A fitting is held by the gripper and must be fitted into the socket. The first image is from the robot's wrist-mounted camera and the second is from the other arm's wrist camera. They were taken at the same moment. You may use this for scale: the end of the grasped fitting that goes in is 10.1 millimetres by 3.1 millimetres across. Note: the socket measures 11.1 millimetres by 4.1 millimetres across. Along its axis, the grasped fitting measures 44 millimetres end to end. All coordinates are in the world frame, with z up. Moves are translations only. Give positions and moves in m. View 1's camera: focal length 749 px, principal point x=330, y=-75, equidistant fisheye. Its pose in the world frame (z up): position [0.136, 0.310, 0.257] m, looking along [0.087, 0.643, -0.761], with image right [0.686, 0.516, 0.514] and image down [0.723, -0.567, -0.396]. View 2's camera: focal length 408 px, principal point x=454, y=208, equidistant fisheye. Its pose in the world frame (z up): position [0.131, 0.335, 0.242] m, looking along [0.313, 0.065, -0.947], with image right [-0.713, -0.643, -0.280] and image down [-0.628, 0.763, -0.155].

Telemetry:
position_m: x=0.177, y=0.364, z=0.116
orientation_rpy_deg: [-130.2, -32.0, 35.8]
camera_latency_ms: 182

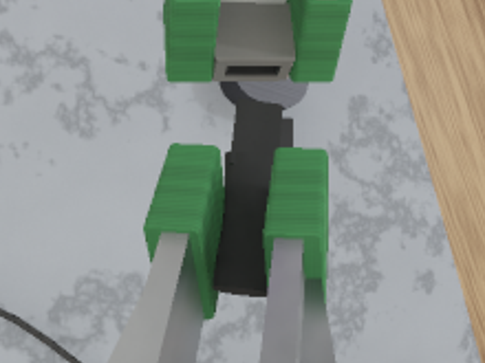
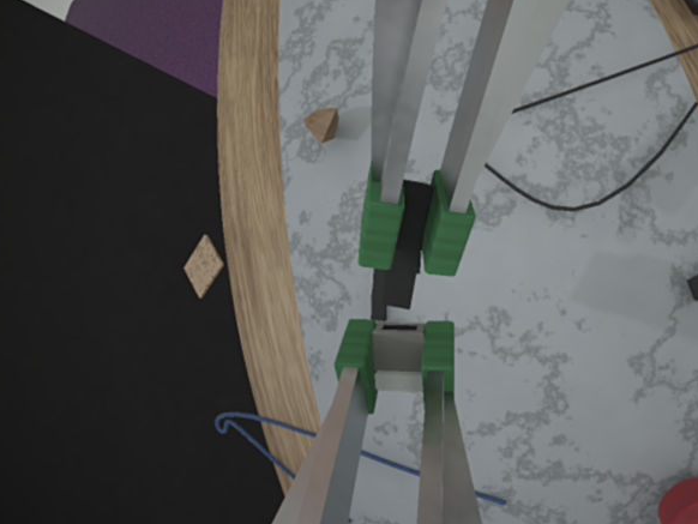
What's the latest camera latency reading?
182 ms
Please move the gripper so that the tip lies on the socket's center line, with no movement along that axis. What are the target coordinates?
x=0.176, y=0.363, z=0.117
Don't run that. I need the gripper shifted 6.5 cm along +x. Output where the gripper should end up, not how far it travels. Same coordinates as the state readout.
x=0.242, y=0.364, z=0.116
